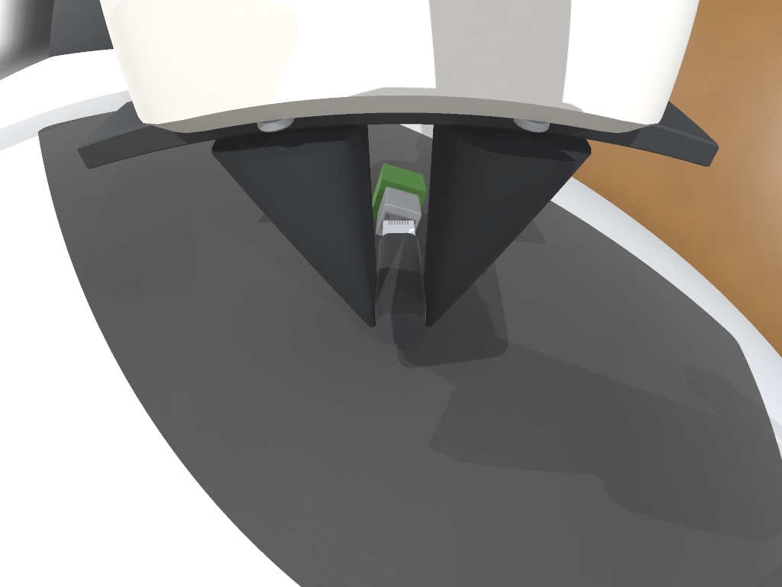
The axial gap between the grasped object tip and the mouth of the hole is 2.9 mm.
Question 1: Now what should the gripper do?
Twist the grasped object 17 deg clockwise, as seen from its back end. Then slide it straight in.
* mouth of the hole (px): [398, 224]
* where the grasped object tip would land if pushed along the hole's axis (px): [398, 224]
